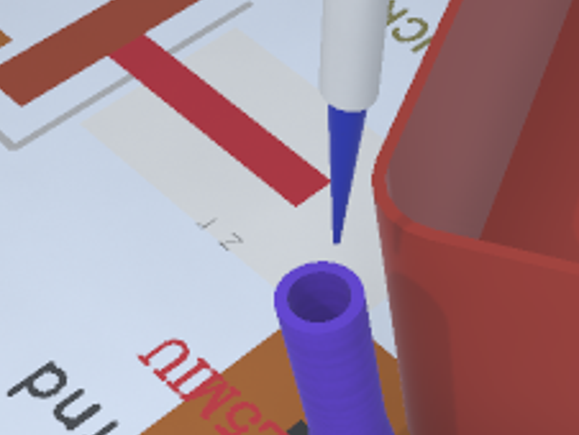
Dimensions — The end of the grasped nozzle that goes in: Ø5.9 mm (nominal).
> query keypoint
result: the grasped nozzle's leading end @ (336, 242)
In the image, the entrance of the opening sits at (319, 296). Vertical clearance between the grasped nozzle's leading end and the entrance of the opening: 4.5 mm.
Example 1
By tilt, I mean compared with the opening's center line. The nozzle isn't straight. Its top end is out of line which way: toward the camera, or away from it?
toward
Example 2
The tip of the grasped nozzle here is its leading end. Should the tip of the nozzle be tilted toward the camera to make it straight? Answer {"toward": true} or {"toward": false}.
{"toward": true}
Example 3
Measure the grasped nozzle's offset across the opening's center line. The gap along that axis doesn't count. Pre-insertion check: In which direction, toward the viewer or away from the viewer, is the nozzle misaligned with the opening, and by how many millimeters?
Away from the viewer, 7 mm
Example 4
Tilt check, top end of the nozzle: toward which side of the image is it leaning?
Right
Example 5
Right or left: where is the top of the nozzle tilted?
right
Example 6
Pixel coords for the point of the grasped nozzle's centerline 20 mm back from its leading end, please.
(343, 161)
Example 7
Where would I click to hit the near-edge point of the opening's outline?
(324, 321)
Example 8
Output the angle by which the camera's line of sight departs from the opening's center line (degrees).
38.4
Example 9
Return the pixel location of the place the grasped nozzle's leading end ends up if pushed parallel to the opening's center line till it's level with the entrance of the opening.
(339, 259)
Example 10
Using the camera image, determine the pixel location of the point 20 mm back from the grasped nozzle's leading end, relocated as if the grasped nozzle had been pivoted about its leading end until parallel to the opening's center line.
(319, 154)
